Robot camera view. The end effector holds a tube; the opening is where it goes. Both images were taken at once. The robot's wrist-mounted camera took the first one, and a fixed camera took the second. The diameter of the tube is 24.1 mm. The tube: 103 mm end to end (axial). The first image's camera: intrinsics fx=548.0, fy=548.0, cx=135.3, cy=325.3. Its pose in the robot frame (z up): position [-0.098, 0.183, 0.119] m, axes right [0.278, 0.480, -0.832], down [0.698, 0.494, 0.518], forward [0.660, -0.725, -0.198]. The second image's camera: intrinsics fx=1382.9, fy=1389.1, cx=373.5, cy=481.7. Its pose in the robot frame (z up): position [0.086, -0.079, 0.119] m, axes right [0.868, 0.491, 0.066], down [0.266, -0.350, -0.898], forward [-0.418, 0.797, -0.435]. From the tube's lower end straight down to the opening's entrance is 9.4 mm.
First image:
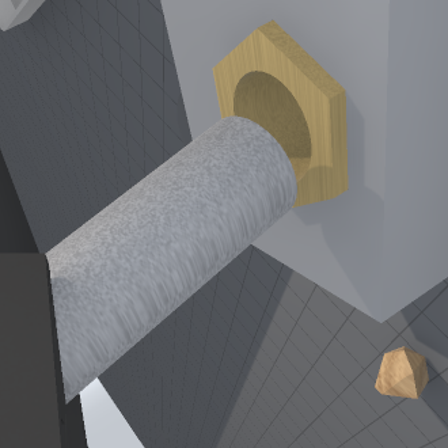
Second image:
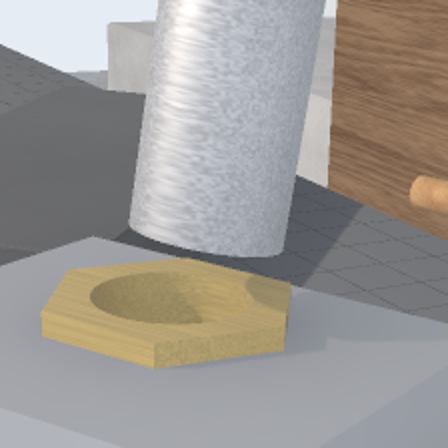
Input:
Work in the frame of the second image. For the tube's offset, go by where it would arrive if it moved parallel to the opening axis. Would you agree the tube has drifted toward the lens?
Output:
No
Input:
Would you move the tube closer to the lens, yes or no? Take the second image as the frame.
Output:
Yes
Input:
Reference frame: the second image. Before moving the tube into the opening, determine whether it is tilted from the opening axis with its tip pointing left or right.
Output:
left
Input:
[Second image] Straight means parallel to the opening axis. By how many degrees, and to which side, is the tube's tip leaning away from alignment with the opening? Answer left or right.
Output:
7.9 degrees, left
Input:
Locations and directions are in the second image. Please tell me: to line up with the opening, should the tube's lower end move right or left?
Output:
left
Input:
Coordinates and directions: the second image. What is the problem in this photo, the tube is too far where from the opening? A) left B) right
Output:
B
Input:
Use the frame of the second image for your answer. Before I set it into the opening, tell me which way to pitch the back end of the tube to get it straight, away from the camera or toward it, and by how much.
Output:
Toward the camera by 4.5°
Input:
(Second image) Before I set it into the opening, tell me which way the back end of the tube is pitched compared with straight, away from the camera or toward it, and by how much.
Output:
Away from the camera by 4.5°
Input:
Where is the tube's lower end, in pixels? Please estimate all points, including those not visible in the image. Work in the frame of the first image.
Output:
(251, 168)
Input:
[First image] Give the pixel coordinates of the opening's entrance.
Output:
(269, 130)
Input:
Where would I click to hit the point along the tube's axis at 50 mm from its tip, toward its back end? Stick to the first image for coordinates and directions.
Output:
(71, 315)
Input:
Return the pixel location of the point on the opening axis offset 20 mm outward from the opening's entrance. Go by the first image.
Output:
(195, 172)
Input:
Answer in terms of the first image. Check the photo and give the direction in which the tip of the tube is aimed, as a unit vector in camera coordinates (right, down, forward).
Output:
[0.73, -0.63, 0.26]
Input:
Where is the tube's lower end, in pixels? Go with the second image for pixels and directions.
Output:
(206, 236)
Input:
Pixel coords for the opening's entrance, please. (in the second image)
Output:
(172, 296)
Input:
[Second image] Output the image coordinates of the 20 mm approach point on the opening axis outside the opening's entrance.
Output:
(172, 169)
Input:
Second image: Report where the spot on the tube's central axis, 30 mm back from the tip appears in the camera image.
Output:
(236, 37)
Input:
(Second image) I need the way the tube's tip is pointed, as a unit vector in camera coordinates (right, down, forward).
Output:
[-0.19, 0.92, 0.34]
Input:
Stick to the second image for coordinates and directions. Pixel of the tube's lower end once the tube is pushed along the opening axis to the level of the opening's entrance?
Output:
(205, 293)
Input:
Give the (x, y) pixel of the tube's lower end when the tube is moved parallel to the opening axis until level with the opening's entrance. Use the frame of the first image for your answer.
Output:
(285, 148)
